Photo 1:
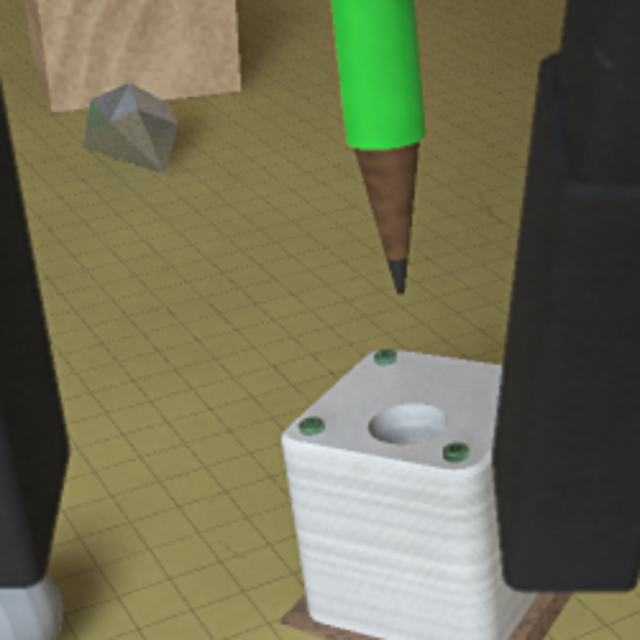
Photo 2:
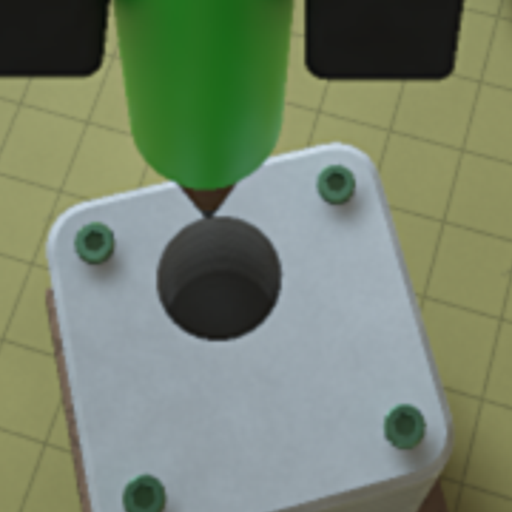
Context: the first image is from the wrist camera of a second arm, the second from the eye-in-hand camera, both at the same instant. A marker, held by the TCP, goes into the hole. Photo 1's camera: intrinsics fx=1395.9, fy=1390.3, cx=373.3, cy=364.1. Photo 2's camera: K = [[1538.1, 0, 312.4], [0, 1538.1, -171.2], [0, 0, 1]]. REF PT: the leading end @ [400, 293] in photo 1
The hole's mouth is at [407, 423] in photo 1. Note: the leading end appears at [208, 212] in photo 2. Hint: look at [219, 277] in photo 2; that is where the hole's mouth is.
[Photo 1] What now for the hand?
Shift the marker 1.2 mm left. Then guide it straight in.
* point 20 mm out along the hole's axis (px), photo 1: [396, 321]
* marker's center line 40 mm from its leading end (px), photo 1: [378, 56]
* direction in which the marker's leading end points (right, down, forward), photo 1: [0.10, 0.90, 0.43]
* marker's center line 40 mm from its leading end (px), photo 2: [205, 53]
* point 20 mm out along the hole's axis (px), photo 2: [217, 219]
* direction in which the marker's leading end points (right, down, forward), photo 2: [-0.05, 0.51, 0.86]
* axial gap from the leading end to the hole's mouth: 25.0 mm
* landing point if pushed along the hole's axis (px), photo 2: [211, 285]
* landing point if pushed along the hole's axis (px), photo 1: [414, 422]
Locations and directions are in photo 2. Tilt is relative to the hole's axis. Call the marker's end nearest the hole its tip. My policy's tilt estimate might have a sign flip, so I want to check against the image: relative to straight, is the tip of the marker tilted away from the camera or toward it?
The tip is tilted away from the camera.
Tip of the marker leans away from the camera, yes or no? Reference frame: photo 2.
Yes
